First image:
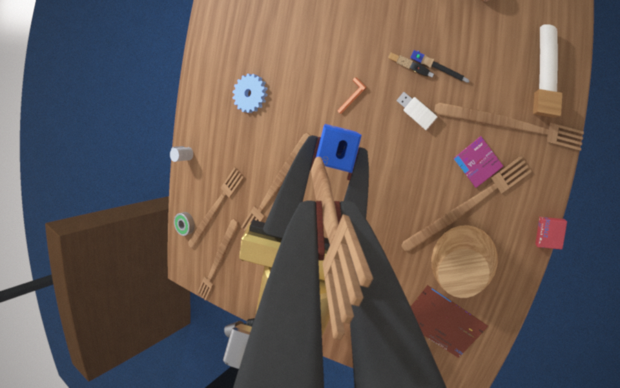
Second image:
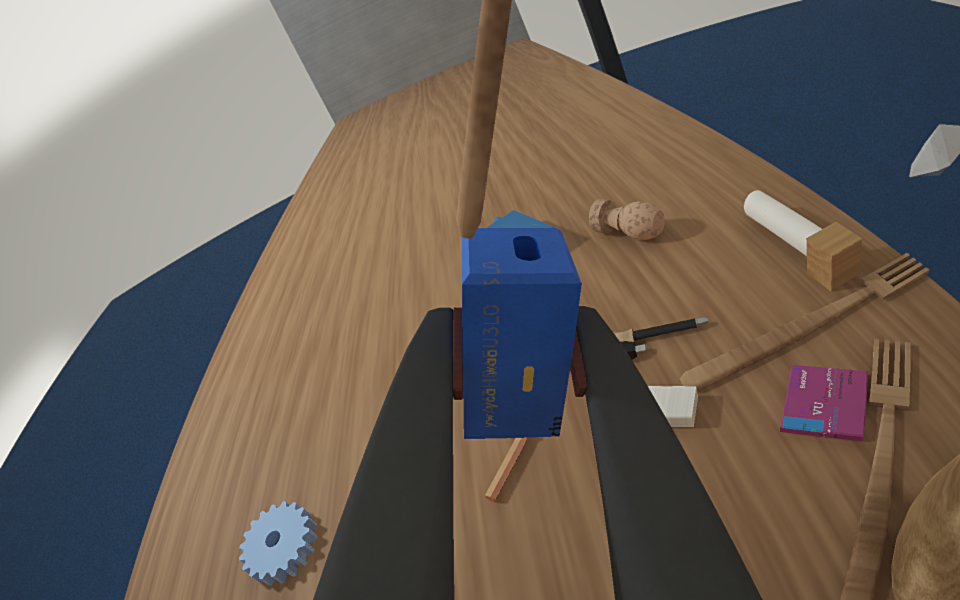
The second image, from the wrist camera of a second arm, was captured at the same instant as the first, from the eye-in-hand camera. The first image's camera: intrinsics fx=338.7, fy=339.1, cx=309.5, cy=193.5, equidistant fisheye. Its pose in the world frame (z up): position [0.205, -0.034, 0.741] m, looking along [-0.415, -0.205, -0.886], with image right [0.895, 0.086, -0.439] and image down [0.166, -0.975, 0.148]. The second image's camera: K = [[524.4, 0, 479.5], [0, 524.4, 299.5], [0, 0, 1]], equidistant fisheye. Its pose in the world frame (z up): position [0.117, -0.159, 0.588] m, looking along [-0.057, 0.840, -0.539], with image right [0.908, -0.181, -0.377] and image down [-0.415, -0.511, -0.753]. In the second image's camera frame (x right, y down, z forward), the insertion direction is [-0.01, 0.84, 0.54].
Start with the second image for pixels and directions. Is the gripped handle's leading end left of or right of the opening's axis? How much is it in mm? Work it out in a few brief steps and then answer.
Leading end at (467, 230), opening at (526, 247)
Gap along the axis ≈ 10.4 mm
Pushed straight in, it lands at (468, 273)
Its miss has a component of 57.8 px left
Scale that way ≈ 4.37 px/mm
Offset = 57.8 / 4.37 = 13.2 mm
=> Left, 13.2 mm
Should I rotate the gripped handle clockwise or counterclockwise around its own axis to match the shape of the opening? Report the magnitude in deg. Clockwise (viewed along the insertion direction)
Counterclockwise, 6°
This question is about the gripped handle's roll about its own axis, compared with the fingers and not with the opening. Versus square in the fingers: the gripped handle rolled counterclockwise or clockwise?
Clockwise
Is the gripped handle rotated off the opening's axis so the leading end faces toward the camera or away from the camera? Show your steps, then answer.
If it were straight, the gripped handle would be seen about 65° from end-on
It's seen about 62° from end-on
Its rear end leans 65 - 62 = 3° toward the camera, so its leading end points away from the camera
=> Away
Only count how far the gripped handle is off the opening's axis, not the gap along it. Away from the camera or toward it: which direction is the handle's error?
Toward the camera.
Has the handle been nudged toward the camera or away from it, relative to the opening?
Toward it
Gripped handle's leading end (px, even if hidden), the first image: (316, 164)
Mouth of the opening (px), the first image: (341, 149)
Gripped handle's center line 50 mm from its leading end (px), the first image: (321, 185)
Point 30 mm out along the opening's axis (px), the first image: (343, 154)
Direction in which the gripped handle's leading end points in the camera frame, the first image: [-0.04, -0.30, 0.95]
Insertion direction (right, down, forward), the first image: [0.06, -0.23, 0.97]
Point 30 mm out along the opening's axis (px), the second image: (533, 125)
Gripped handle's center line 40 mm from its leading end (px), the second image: (492, 37)
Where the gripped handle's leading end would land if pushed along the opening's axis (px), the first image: (316, 162)
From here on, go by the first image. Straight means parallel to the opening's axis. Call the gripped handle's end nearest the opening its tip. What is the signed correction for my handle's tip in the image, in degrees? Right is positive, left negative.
5°
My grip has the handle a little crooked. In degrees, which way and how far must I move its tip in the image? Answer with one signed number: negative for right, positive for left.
-5°
